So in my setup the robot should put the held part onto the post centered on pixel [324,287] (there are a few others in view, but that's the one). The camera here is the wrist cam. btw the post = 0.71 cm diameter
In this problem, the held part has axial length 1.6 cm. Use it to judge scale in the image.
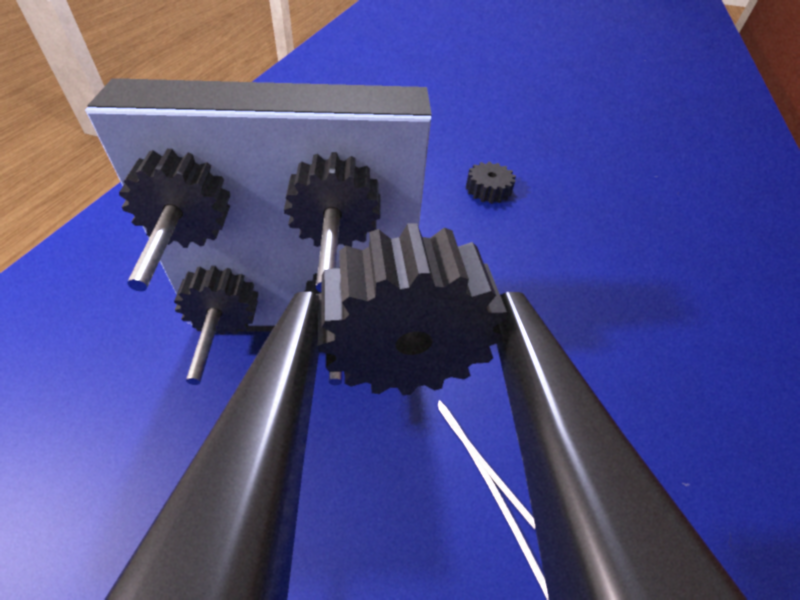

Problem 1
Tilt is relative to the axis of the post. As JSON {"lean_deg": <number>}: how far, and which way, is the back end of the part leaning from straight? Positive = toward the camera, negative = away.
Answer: {"lean_deg": 4}
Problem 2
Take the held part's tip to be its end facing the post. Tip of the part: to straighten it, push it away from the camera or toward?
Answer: Toward
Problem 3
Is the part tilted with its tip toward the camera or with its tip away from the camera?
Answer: It's tilted 4° with its tip away from the camera.
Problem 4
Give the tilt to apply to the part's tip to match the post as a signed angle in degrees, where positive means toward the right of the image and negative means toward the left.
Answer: +5°
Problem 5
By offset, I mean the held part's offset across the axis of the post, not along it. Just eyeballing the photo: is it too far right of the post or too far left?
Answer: It's too far right.
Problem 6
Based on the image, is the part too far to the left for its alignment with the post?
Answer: No
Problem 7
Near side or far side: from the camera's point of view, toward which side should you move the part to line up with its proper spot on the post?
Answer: Far side
